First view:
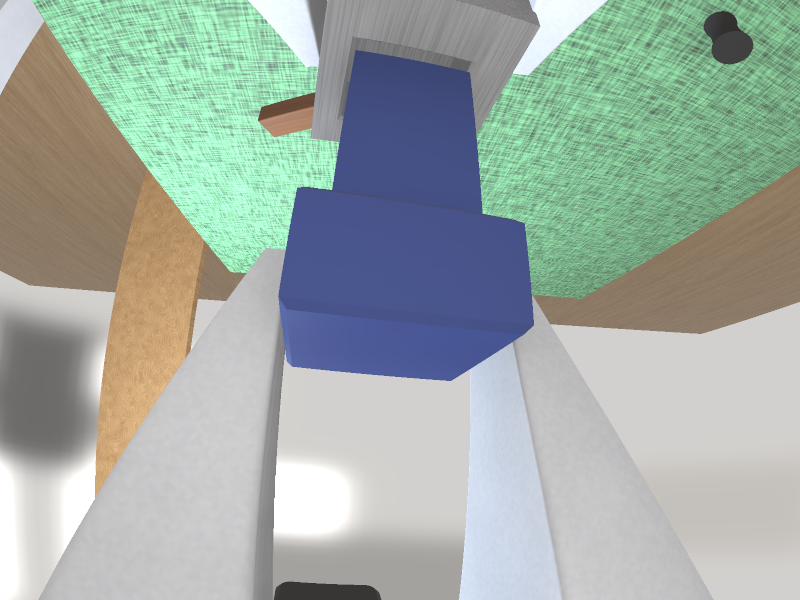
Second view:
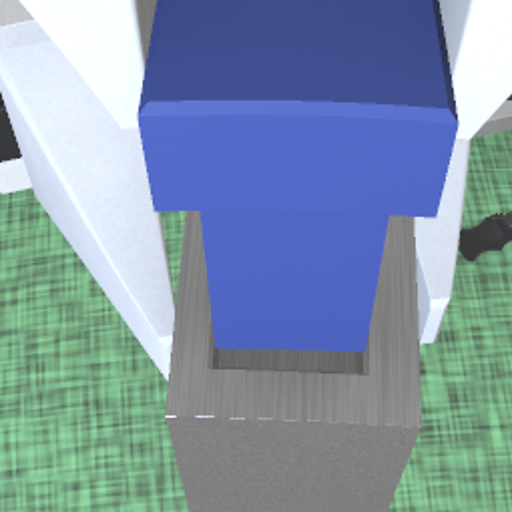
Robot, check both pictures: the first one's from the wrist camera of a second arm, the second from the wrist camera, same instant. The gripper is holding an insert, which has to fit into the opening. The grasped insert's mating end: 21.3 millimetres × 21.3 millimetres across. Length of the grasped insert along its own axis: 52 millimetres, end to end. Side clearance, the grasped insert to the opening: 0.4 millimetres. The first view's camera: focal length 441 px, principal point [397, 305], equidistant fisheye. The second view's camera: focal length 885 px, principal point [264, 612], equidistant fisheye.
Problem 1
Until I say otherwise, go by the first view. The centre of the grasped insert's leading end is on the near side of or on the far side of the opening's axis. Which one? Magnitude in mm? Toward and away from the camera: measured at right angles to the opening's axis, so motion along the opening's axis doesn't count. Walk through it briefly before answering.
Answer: The first view: tip at [401, 96], opening at [401, 91]
The second view: tip at [291, 294], opening at [290, 303]
Let g be the gap along the axis, d the offset away from the first view's camera, and s the offset to the right in the first view
s ≈ 0.1 mm
In the first view it looks 1.1 mm out along the axis: 0.68 g + 0.73 d = 1.1
In the second view it looks 1.4 mm out along the axis: 0.53 g - 0.83 d + 0.17 s = 1.4
Solving: g = 2.0 mm, d = -0.4 mm
Answer: Near side, 0.4 mm
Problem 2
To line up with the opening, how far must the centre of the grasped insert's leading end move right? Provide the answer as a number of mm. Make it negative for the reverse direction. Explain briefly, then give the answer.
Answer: Tip at [401, 96], opening at [401, 91]
Gap along the axis ≈ 2.1 mm
Pushed straight in, it lands at [402, 90]
Its miss has a component of 0.4 px right
Scale that way ≈ 4.95 px/mm
Offset = 0.4 / 4.95 = 0.1 mm
Answer: -0.1
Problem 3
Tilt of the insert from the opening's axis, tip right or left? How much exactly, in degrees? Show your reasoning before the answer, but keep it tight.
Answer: Tip at [401, 96]
50 mm back along its center line: [389, 340]
If it were straight, that would be at [389, 344]
The difference has a component of 0.6 px left
At about 6.93 px/mm, that's 0.6 / 6.93 = 0.1 mm
Its tail end leans asin(0.1 / 50) = 0° that way
Answer: 0 degrees
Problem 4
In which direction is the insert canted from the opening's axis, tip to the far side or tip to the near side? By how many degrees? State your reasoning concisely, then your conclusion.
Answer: Tip at [401, 96]
50 mm back along its center line: [389, 340]
If it were straight, that would be at [389, 344]
The difference has a component of 3.5 px to the near side
At about 1.73 px/mm, that's 3.5 / 1.73 = 2.0 mm
Its tail end leans asin(2.0 / 50) = 2° that way, so its tip points to the far side
Answer: Far side, 2 degrees
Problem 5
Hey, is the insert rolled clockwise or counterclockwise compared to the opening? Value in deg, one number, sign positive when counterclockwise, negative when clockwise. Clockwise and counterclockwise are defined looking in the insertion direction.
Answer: 1
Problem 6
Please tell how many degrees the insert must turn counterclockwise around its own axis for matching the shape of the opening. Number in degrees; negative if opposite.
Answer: -1
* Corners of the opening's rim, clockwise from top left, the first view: [356, 40], [471, 64], [437, 134], [340, 118]
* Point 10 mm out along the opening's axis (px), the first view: [399, 126]
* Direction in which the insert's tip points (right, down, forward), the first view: [0.04, -0.93, 0.37]
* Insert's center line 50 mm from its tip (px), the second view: [298, 29]
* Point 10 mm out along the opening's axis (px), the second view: [292, 266]
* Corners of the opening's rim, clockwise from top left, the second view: [221, 242], [363, 248], [364, 370], [212, 364]
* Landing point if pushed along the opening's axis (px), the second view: [290, 301]
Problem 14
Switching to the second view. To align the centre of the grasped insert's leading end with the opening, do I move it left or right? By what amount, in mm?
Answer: 0.0 mm
